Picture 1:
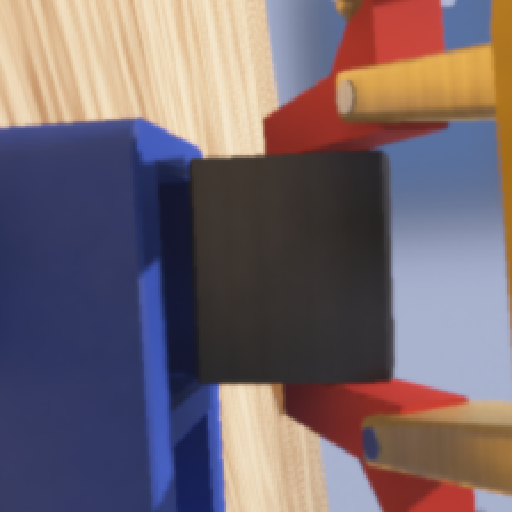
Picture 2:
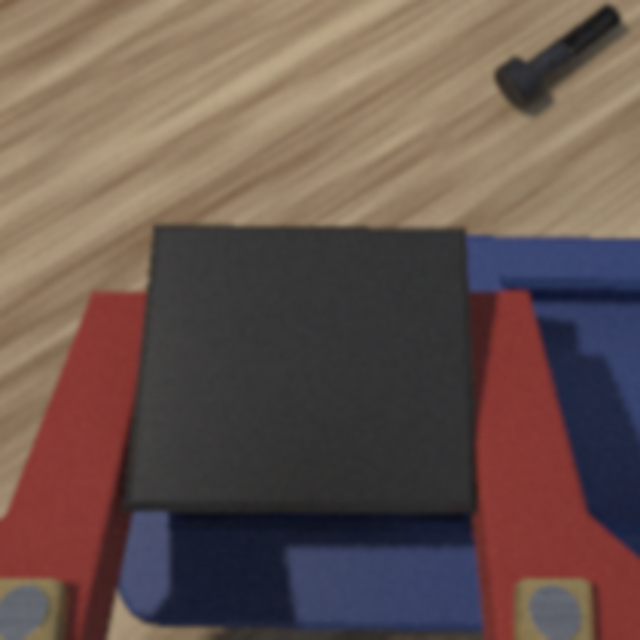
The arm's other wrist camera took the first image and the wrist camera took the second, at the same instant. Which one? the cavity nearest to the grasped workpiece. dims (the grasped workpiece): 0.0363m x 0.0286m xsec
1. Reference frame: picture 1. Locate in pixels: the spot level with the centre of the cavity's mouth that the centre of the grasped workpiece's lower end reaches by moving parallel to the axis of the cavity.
x=187, y=269

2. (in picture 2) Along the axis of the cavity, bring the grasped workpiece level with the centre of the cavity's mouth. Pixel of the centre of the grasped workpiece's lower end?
x=309, y=393

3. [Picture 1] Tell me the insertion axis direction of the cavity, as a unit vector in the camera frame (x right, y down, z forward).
[-0.99, 0.05, 0.10]

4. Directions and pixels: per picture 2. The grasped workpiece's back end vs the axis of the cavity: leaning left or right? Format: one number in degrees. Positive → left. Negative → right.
-1

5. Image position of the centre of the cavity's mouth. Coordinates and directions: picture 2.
x=324, y=394

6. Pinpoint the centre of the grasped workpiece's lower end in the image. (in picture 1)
x=211, y=267

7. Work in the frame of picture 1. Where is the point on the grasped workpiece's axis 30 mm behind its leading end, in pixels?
x=381, y=263

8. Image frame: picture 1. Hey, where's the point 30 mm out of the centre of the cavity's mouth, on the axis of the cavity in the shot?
x=356, y=272

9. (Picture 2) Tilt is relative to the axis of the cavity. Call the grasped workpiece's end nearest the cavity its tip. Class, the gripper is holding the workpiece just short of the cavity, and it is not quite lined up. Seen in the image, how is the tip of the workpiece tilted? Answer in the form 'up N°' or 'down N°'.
up 2°

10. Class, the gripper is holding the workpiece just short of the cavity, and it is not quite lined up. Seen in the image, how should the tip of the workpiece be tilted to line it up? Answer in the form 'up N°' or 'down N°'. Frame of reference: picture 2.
down 2°

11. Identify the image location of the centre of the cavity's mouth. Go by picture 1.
x=187, y=281

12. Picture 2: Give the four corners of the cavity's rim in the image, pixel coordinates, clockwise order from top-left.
x=199, y=280, x=456, y=284, x=464, y=522, x=176, y=518

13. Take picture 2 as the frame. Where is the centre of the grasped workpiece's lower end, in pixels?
x=308, y=389

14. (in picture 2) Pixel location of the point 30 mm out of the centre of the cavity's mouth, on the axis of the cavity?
x=320, y=359

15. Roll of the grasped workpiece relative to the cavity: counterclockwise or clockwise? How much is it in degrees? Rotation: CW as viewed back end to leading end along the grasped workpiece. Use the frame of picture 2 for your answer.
Counterclockwise, 1 deg

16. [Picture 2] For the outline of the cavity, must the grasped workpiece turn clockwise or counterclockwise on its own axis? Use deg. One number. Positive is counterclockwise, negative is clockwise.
-1

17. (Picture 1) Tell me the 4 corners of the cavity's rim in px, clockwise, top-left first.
x=158, y=167, x=200, y=180, x=211, y=372, x=172, y=403
